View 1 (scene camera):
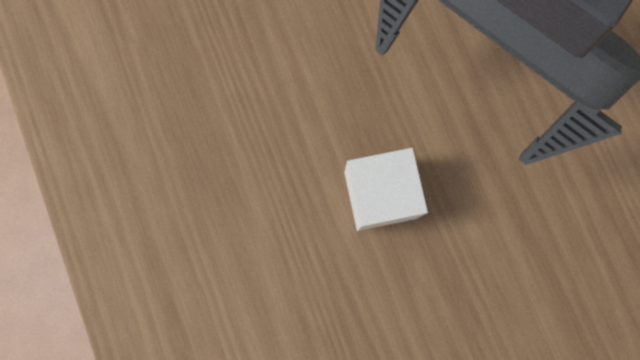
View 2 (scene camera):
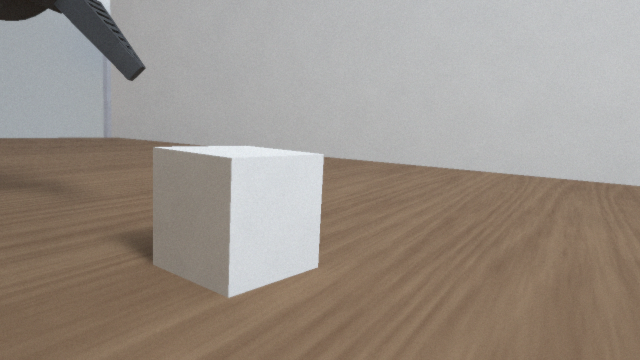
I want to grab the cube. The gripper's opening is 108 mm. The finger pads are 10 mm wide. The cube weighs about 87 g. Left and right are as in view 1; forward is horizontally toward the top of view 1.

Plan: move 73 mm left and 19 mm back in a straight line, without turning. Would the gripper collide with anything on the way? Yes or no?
No
